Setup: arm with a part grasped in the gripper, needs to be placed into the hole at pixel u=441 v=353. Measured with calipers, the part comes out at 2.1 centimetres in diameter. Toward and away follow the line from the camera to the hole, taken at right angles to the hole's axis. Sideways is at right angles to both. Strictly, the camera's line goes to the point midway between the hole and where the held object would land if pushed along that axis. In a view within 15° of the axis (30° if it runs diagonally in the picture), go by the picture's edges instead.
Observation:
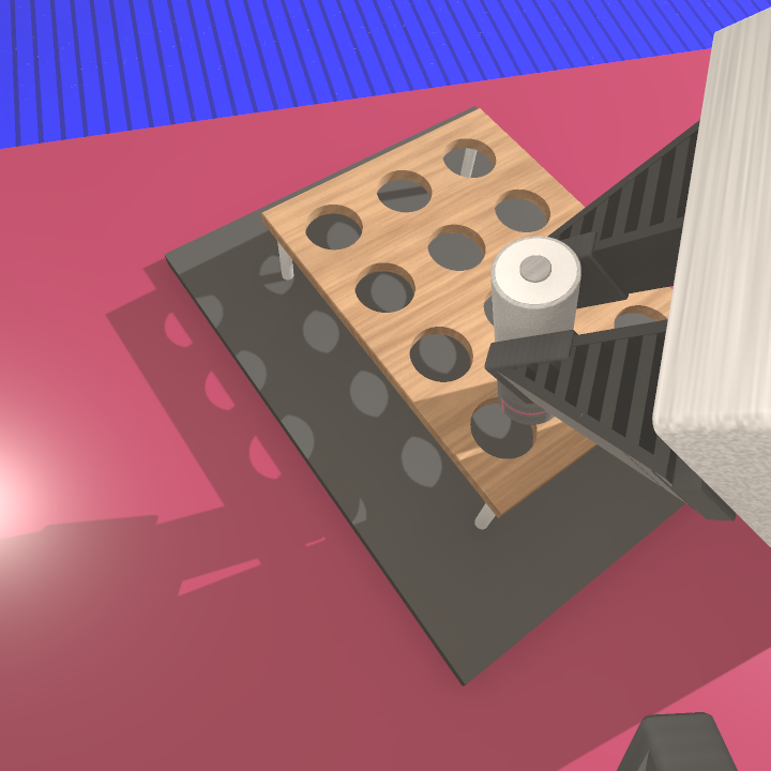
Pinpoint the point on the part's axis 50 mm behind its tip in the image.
(533, 315)

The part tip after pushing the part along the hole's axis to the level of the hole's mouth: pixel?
(527, 401)

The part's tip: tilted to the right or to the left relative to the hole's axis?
Right

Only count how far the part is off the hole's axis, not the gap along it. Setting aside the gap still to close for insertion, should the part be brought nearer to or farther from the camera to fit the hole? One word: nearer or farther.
farther

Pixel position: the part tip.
(530, 396)

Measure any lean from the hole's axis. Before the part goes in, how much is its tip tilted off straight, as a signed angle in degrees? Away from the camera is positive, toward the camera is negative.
+6°

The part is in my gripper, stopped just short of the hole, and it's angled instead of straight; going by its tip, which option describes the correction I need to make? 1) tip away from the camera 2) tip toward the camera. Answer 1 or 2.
2

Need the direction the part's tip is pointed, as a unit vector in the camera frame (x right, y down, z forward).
[0.18, 0.44, 0.88]

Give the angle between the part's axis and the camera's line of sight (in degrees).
25°

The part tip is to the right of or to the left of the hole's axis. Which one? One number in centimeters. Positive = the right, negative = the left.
+3.29

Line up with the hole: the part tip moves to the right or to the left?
Left

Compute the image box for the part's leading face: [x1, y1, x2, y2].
[498, 368, 563, 425]
